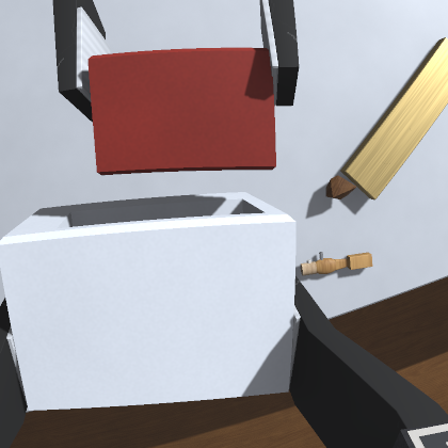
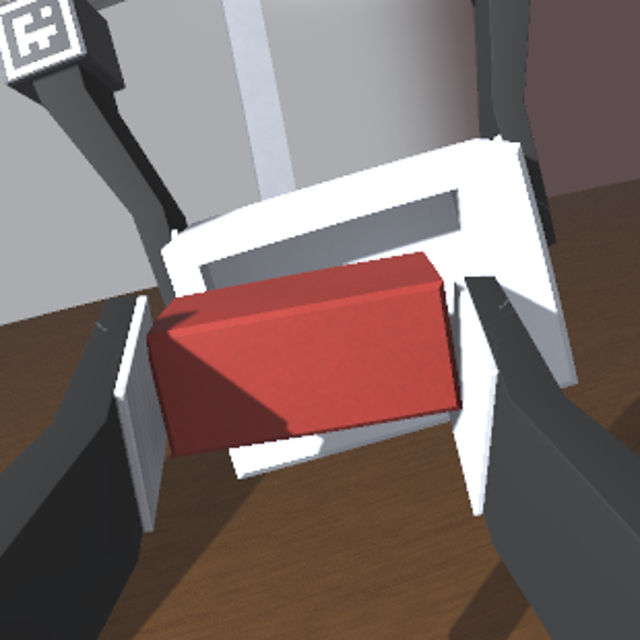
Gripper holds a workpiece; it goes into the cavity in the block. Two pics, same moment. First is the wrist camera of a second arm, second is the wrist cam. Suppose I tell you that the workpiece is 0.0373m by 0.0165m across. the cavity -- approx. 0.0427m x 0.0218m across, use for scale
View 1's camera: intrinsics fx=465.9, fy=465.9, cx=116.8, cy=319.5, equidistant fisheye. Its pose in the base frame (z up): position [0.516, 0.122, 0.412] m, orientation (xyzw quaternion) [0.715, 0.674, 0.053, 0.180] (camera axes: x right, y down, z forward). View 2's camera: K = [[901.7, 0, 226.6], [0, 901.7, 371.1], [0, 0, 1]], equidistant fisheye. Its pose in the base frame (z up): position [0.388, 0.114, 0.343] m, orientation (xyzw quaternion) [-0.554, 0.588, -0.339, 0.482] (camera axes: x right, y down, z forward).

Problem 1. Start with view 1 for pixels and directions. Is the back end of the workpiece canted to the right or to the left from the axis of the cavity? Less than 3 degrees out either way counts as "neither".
neither

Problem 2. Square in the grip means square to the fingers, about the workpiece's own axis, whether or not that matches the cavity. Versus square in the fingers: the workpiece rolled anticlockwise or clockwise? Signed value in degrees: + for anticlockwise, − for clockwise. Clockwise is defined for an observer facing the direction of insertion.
8

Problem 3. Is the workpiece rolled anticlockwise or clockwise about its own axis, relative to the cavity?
clockwise

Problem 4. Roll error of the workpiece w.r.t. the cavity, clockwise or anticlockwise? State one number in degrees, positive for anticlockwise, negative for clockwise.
-6

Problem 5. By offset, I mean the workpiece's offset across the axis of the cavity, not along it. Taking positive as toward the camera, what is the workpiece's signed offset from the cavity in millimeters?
-2.1 mm

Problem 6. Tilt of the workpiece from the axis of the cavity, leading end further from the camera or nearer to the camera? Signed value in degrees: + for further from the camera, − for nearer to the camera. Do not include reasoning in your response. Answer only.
0
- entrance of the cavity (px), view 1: (159, 210)
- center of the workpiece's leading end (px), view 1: (186, 168)
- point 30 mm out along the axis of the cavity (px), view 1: (147, 76)
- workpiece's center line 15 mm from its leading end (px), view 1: (182, 102)
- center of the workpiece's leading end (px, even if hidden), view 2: (309, 326)
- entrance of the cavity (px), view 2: (347, 291)
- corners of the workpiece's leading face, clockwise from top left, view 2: (182, 300), (418, 256), (434, 352), (204, 393)
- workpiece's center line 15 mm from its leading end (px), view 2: (306, 351)
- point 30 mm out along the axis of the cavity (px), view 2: (357, 335)
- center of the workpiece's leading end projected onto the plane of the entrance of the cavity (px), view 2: (309, 313)
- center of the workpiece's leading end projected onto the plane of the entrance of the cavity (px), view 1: (189, 207)
